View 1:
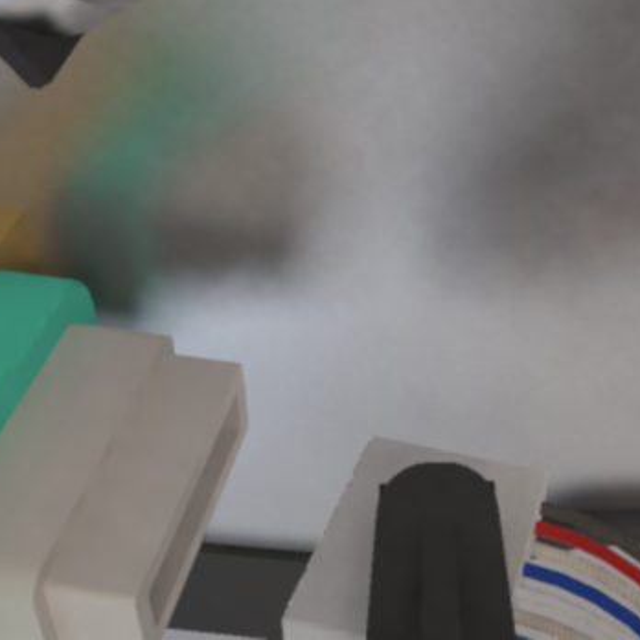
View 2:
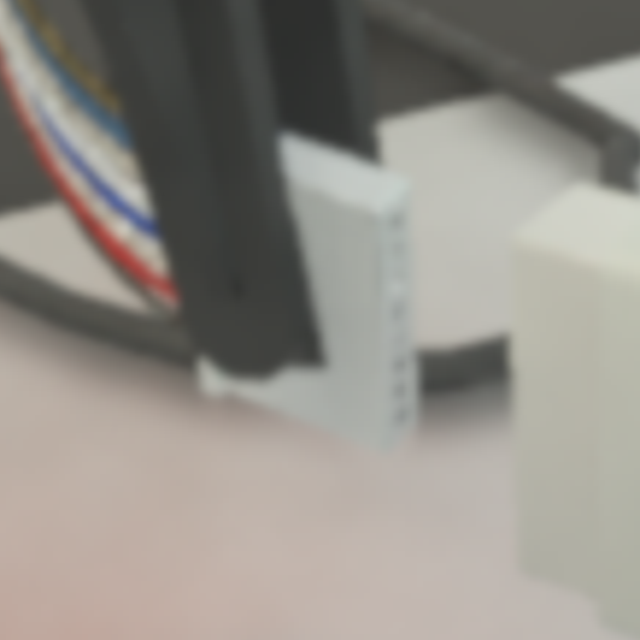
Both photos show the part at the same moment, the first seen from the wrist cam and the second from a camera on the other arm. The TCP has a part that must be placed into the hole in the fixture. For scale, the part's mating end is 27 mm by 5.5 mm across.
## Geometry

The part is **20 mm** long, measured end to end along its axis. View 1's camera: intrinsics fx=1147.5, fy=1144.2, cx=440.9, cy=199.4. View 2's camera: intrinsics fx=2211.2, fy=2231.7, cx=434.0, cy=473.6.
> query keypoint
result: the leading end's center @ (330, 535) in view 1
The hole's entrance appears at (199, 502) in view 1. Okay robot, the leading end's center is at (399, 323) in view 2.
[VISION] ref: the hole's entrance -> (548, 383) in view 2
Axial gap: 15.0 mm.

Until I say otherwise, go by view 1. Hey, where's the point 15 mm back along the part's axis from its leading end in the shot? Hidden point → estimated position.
(469, 567)

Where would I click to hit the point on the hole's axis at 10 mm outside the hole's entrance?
(289, 516)

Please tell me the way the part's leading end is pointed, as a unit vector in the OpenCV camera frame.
[-0.96, -0.16, 0.22]

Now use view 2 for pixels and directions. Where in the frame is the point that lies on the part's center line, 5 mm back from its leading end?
(351, 304)

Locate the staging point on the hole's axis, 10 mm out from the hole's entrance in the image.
(448, 353)

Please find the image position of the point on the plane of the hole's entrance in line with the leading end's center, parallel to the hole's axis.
(547, 367)

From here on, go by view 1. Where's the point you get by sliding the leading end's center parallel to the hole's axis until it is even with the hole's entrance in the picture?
(194, 513)

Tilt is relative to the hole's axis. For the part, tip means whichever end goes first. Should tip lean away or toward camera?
toward

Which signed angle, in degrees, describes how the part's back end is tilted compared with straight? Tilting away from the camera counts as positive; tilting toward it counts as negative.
-4°

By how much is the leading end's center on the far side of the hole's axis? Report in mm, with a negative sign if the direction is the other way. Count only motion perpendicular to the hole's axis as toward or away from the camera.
-1.0

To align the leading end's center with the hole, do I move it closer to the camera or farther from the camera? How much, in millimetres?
1.0 mm farther

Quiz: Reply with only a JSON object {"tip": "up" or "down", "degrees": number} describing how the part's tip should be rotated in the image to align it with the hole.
{"tip": "down", "degrees": 4}

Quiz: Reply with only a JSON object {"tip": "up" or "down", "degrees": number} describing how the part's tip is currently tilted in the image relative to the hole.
{"tip": "up", "degrees": 4}

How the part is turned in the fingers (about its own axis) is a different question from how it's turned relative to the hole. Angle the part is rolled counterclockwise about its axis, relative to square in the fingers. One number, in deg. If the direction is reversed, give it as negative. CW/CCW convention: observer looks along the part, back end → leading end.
-9

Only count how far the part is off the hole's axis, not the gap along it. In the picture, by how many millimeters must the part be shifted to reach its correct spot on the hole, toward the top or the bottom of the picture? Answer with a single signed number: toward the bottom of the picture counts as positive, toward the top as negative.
-1.2 mm

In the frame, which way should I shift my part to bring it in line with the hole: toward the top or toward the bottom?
top

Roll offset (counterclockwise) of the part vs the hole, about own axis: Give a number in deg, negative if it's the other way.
-6

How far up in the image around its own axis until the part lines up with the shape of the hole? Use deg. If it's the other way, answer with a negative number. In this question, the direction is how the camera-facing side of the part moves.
-6
